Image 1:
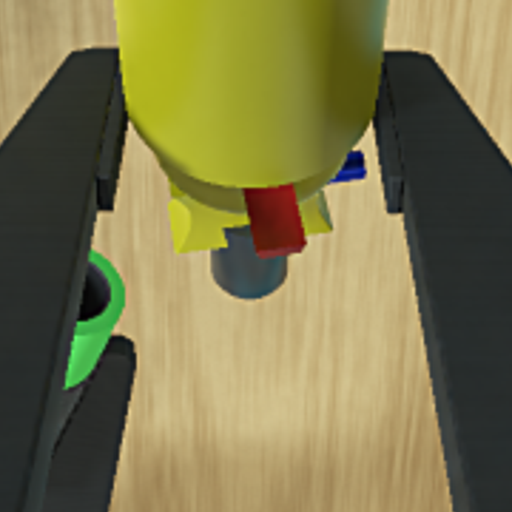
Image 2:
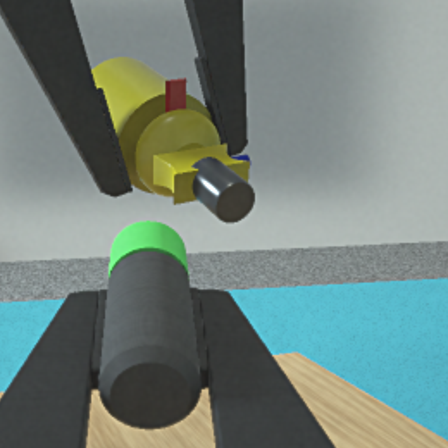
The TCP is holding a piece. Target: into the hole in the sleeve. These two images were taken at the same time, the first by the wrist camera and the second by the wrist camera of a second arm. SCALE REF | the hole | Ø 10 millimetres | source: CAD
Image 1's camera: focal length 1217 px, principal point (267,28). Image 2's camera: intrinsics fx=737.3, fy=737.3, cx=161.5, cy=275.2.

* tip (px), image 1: (249,267)
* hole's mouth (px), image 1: (70,286)
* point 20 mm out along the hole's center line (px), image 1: (120,180)
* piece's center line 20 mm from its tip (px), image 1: (250,168)
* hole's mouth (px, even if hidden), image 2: (148,255)
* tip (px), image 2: (235,203)
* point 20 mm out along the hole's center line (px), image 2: (147,215)
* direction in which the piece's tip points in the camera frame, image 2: [0.41, 0.49, -0.77]
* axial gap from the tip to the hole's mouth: 13.4 mm
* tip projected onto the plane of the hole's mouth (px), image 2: (243,229)
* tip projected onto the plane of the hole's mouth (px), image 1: (210,332)
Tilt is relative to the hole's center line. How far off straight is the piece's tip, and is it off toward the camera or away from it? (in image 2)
8.6°, away from the camera
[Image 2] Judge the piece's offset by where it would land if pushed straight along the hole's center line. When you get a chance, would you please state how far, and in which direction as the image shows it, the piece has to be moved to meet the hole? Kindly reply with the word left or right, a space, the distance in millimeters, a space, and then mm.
left 18.8 mm
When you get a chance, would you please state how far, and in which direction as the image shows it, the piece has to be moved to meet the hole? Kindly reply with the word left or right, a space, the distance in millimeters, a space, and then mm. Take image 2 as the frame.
left 18.8 mm
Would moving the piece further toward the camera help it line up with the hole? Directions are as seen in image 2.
No
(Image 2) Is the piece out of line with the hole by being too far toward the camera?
Yes
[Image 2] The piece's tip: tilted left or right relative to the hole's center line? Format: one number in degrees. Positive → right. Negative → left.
21.9
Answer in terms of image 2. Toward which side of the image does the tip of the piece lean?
Right
